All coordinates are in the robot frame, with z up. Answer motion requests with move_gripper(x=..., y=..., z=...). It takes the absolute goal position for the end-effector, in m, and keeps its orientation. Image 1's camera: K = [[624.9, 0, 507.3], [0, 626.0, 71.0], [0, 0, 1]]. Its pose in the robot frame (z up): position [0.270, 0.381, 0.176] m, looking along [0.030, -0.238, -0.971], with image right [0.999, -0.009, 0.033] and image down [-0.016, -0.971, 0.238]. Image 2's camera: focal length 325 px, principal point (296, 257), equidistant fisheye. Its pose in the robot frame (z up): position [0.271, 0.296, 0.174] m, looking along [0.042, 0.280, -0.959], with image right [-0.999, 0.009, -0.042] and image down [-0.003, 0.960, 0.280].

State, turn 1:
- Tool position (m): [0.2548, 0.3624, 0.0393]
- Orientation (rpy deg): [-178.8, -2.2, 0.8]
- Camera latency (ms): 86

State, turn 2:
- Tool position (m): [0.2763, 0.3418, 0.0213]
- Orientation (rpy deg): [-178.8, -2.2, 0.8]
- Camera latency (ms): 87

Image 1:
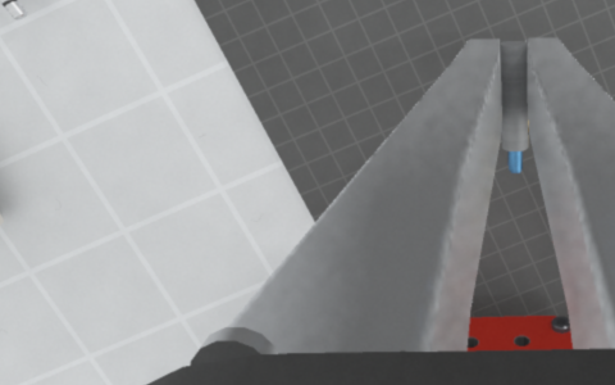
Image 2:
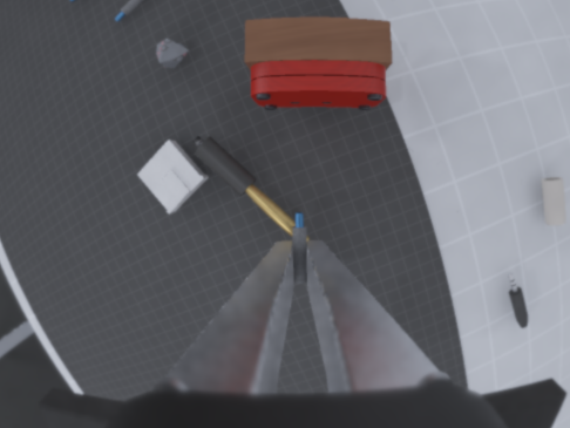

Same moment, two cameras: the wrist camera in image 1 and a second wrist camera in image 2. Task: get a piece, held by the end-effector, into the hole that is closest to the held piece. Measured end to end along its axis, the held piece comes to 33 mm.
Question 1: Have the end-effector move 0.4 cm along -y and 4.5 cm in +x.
move_gripper(x=0.3213, y=0.3378, z=0.0213)
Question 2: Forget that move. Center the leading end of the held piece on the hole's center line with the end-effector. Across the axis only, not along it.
move_gripper(x=0.2778, y=0.3418, z=0.0204)
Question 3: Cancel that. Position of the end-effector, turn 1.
[0.2548, 0.3624, 0.0393]
